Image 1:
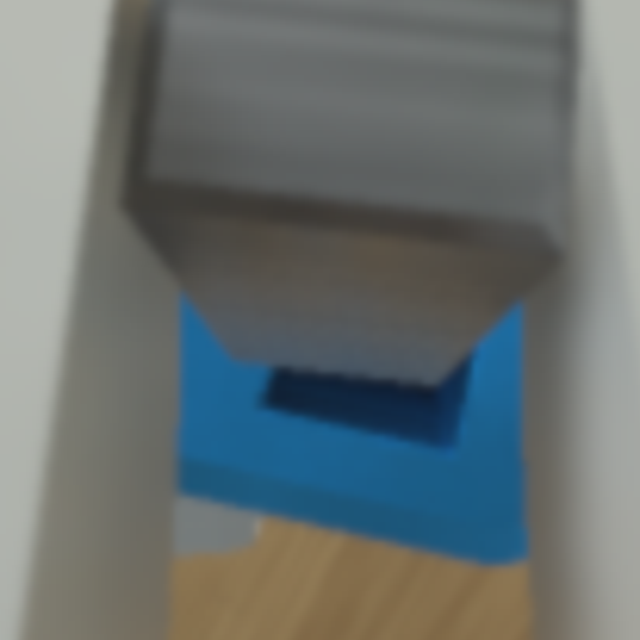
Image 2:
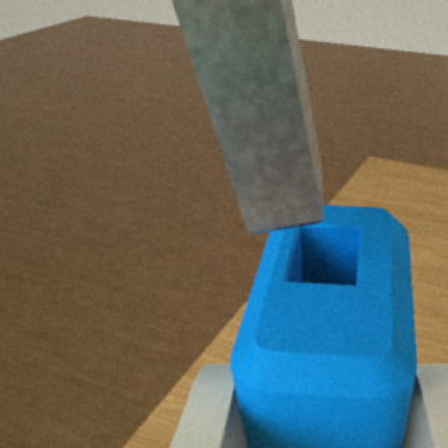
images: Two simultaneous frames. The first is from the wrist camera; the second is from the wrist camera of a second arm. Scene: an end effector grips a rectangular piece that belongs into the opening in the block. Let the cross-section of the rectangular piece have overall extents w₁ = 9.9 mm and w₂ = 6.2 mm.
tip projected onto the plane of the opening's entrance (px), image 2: (292, 262)
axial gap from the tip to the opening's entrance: 6.3 mm
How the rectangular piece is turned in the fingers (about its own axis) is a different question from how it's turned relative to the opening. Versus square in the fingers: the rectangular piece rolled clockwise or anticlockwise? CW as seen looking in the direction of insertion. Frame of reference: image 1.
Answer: clockwise
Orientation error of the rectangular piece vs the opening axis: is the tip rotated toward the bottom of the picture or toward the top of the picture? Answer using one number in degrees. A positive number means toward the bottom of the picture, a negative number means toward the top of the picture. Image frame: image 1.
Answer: 10
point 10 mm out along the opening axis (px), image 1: (373, 392)
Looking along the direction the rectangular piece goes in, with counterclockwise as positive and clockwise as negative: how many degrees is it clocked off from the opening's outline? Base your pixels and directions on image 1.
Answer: 6°
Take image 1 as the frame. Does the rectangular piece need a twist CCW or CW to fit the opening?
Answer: It needs a 6° twist CW.
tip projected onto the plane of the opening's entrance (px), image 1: (342, 299)
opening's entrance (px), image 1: (371, 368)
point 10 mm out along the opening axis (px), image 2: (326, 150)
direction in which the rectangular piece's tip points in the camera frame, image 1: [0.00, 0.26, 0.97]
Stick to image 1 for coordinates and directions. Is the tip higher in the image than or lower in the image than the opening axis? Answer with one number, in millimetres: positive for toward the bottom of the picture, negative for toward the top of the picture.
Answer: -3.5
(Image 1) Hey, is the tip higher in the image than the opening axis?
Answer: yes
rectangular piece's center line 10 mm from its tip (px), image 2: (258, 77)
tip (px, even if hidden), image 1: (342, 309)
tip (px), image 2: (288, 202)
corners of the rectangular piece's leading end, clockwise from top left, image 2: (264, 184), (316, 175), (317, 223), (256, 233)
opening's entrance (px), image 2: (326, 251)
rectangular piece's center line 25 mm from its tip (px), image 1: (346, 246)
